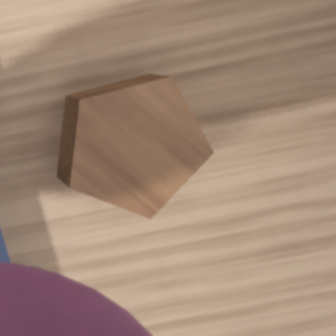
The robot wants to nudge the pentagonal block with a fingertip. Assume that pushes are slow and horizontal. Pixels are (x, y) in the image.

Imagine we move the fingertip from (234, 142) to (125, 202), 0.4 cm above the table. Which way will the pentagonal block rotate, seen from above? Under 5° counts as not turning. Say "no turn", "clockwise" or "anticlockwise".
clockwise
